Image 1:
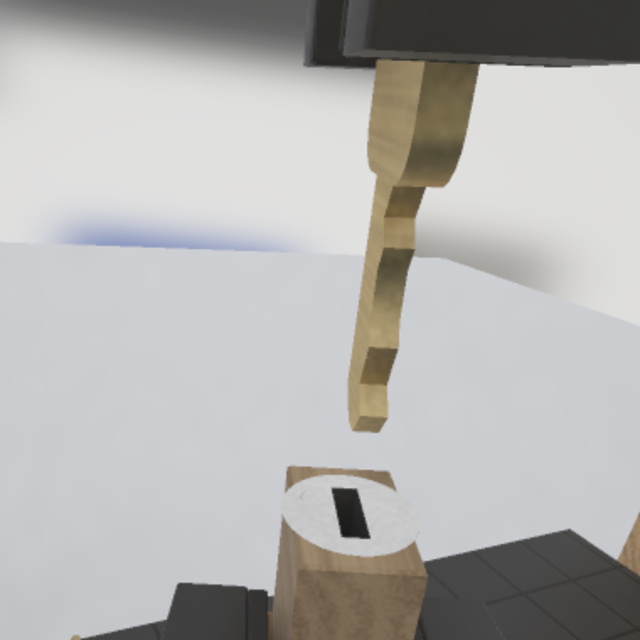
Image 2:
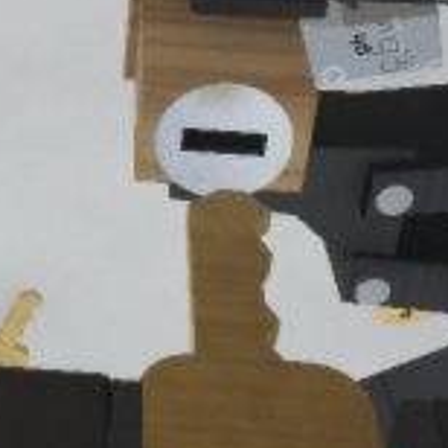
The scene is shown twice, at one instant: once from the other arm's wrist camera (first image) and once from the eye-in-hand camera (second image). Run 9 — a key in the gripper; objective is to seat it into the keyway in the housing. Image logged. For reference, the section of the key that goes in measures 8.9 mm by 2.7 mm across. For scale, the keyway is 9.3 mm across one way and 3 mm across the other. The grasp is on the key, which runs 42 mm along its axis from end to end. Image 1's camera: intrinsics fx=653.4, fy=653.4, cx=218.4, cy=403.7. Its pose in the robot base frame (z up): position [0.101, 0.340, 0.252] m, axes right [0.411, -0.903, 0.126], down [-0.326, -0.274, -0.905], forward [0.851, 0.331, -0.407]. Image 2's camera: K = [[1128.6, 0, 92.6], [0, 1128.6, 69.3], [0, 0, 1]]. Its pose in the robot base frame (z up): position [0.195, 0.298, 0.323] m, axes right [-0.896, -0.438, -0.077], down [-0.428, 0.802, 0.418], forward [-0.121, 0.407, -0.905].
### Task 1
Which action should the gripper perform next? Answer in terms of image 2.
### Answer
It's lined up and straight, so push it straight in.
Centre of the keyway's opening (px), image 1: (349, 512)
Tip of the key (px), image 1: (363, 425)
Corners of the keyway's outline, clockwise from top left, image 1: (330, 487), (357, 489), (371, 539), (341, 537)
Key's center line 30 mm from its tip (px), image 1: (414, 100)
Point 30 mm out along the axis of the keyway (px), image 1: (393, 232)
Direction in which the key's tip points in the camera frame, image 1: [-0.04, 0.90, 0.44]
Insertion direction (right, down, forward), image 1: [-0.04, 0.90, 0.44]
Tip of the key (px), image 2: (229, 200)
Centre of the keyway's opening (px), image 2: (223, 142)
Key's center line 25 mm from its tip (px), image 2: (249, 384)
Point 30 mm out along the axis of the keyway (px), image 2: (244, 335)
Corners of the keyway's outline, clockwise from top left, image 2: (182, 127), (268, 133), (264, 156), (179, 150)
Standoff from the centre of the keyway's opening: 10.6 mm
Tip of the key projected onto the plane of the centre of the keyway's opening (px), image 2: (223, 142)
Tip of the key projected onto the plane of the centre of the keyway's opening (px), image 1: (349, 512)
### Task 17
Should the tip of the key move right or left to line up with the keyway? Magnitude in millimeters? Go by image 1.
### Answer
0.0 mm
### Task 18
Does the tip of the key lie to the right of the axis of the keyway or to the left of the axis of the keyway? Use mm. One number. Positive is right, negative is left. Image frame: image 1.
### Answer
0.0
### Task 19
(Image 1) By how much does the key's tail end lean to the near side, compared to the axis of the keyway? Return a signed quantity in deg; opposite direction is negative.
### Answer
0
